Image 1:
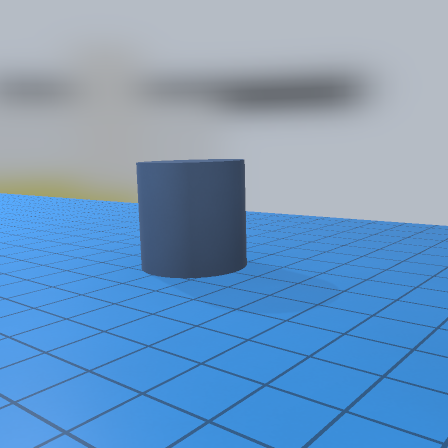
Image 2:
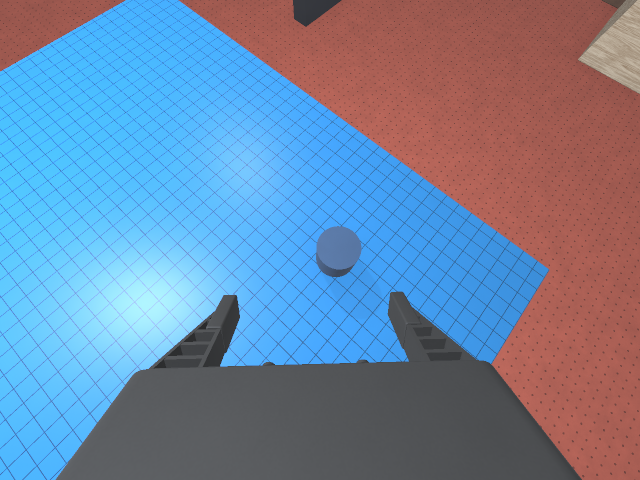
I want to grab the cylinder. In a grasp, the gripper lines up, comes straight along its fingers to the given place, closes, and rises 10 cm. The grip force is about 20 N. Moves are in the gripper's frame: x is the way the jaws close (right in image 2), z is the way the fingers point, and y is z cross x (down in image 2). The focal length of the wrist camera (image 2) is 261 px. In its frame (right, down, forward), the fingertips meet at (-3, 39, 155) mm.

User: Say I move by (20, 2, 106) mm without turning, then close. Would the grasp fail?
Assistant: Yes
